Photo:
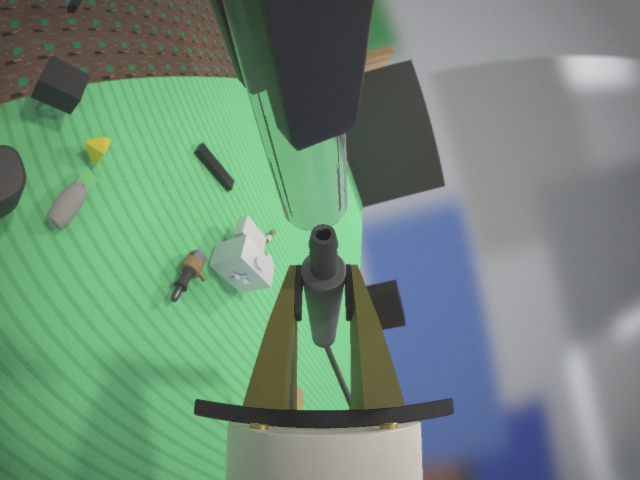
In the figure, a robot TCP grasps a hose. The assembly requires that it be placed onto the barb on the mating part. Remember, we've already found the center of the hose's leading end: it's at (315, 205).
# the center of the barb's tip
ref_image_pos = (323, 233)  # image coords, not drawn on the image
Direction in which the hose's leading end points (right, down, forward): [0.09, 0.54, 0.84]
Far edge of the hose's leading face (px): (314, 182)
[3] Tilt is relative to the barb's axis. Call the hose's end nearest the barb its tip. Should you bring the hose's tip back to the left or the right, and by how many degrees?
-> The left, 4°
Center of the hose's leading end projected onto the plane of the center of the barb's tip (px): (318, 271)
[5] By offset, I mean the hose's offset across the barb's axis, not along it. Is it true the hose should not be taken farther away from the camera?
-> No
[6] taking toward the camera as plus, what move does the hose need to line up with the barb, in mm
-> -12.4 mm
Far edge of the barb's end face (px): (323, 224)
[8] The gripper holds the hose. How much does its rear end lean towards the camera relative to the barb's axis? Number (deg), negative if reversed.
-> 1
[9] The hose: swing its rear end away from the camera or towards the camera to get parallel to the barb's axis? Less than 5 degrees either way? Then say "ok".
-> ok
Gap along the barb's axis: 27.1 mm
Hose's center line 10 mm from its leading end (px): (308, 166)
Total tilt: 5 degrees
